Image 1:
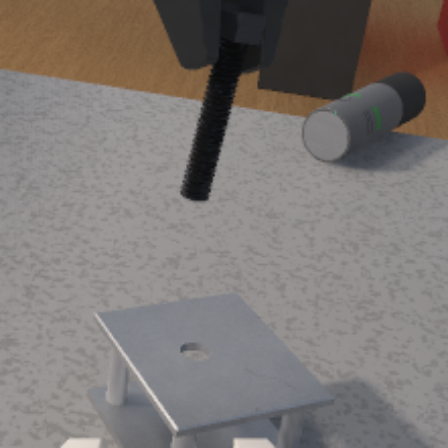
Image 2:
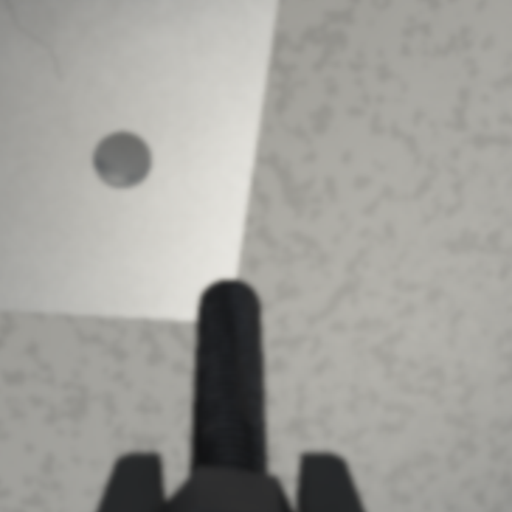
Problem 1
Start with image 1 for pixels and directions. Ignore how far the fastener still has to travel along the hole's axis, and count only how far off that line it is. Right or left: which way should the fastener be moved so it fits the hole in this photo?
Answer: right
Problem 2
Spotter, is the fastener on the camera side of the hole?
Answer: Yes
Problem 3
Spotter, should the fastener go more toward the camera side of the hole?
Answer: No
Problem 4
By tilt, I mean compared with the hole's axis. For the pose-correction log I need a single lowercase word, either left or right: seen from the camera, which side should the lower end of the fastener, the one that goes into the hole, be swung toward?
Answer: right
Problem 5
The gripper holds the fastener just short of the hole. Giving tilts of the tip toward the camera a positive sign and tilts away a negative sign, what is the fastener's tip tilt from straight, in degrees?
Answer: +6°
